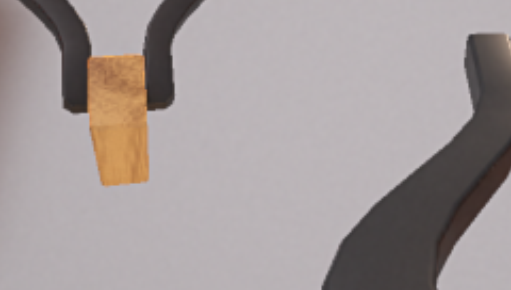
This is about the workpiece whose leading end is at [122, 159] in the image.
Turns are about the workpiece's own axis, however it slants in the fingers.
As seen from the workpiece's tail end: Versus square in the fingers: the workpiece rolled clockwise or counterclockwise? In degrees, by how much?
Clockwise, 5°
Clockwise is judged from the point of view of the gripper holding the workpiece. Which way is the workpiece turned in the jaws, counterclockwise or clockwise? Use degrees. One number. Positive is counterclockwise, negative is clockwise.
-5
